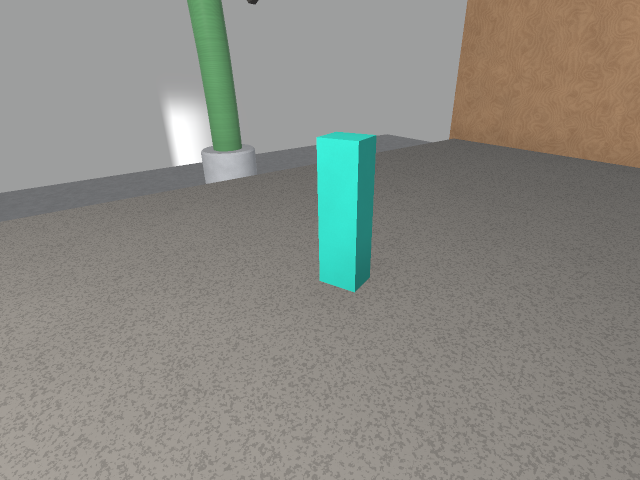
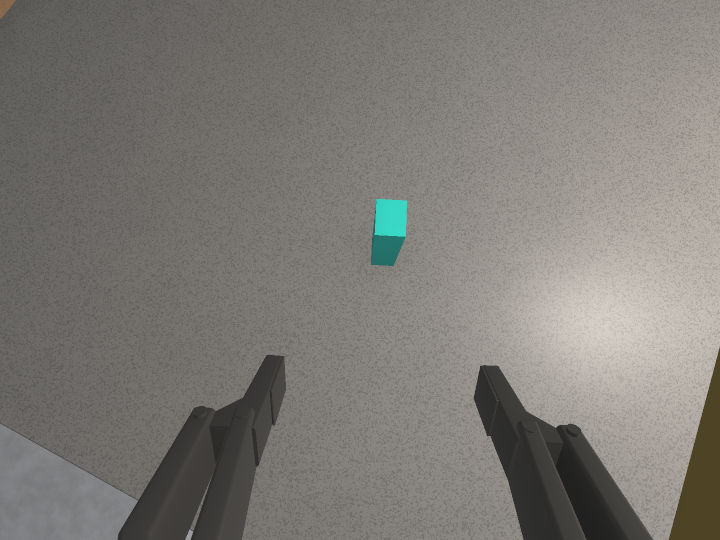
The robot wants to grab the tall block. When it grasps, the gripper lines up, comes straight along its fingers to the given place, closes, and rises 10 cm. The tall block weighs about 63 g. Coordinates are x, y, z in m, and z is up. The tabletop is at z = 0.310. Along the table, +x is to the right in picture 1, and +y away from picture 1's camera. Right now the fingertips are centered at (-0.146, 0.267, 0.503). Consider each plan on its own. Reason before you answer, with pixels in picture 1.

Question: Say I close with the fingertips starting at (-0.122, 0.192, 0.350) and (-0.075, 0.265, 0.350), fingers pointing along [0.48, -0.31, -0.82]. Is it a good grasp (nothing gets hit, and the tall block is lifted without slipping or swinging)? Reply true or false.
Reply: Open fingertips: (249, 236) and (319, 198)
Their height above the table: 0.040 m
Way in: clear.
Between the pads: nothing. They close 0.034 m to the side of it.
Answer: false

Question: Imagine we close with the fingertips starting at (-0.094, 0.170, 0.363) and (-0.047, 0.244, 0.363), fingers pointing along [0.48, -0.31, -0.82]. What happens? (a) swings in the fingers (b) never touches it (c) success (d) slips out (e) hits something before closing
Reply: Open fingertips: (288, 231) and (355, 191)
Their height above the table: 0.053 m
Way in: clear.
The fingers overlap it by 0.014 m from their tips.
Width at the pads: 0.023 m
Once gripped, the pads press on it head-on.
Weight: about 63 g
Center of mass: (345, 214)
The pads can hold that.
Answer: c

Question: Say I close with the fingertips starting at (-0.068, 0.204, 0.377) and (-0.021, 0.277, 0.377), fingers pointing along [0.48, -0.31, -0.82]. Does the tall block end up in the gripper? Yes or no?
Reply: Open fingertips: (329, 191) and (382, 163)
Their height above the table: 0.067 m
Way in: a finger hits the tall block at (318, 161).
Answer: No

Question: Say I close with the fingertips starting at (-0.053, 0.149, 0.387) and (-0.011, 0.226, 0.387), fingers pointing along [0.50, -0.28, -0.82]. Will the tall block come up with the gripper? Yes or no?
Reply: Open fingertips: (361, 202) and (409, 165)
Their height above the table: 0.077 m
Way in: clear.
The fingers overlap it by 0.037 m from their tips.
Width at the pads: 0.023 m
Once gripped, the pads press on it head-on.
Weight: about 63 g
Center of mass: (345, 214)
The pads can hold that.
Answer: Yes

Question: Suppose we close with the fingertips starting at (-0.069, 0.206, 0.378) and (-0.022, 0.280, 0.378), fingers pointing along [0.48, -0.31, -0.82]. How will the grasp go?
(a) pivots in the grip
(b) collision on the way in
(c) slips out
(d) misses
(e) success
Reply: Open fingertips: (329, 188) and (382, 161)
Their height above the table: 0.068 m
Way in: a finger hits the tall block at (320, 162).
Answer: b
